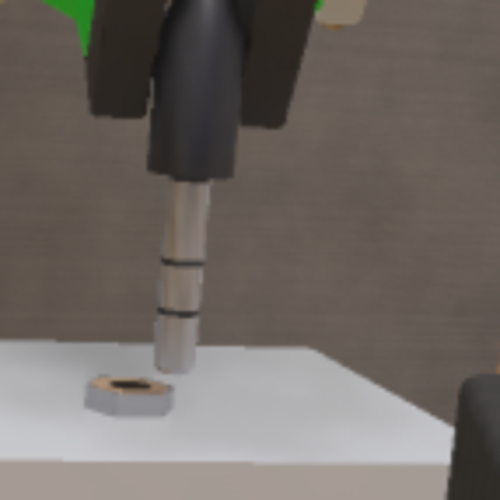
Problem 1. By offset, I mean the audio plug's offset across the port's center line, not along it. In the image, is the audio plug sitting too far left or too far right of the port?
Right
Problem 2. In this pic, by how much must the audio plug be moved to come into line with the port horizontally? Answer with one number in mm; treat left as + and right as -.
+6 mm
